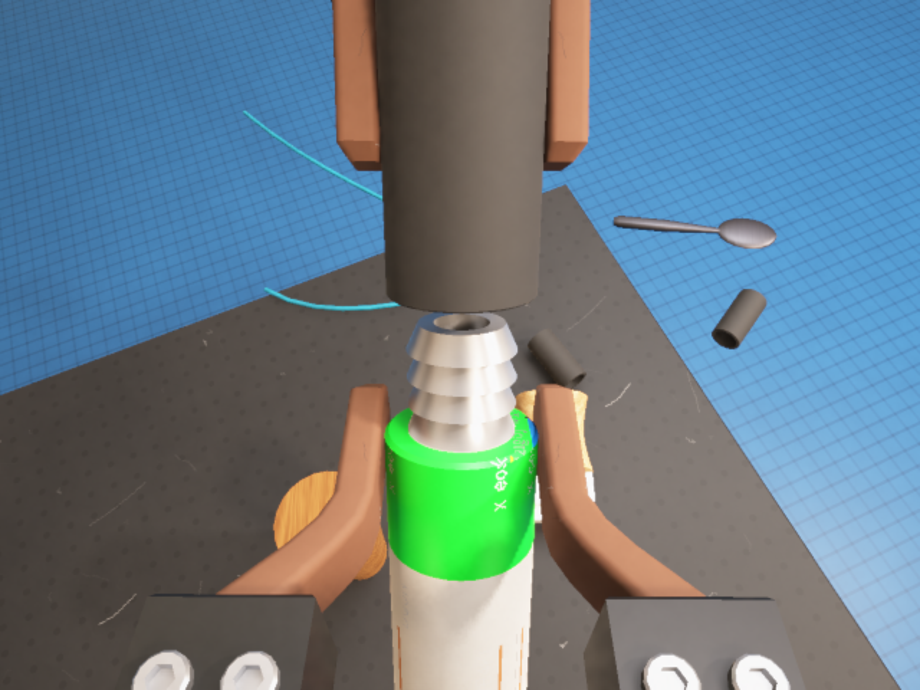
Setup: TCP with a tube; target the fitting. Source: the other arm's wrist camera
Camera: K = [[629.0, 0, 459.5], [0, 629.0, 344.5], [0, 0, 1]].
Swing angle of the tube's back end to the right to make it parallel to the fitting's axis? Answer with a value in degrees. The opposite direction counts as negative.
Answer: 0
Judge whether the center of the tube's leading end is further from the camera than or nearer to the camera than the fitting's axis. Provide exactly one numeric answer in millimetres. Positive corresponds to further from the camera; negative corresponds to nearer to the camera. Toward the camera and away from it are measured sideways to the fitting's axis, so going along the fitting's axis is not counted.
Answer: 0.1
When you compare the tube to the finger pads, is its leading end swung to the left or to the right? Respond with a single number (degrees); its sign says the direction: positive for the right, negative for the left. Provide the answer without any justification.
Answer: 0
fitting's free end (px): (461, 321)
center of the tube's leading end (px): (461, 293)
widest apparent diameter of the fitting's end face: 88 px
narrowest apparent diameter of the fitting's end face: 26 px
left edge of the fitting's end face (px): (417, 321)
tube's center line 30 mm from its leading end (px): (462, 36)
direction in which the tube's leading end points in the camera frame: [0.00, 0.95, 0.33]
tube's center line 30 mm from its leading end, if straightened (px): (462, 36)
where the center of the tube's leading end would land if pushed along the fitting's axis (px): (461, 321)
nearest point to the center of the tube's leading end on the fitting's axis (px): (462, 293)
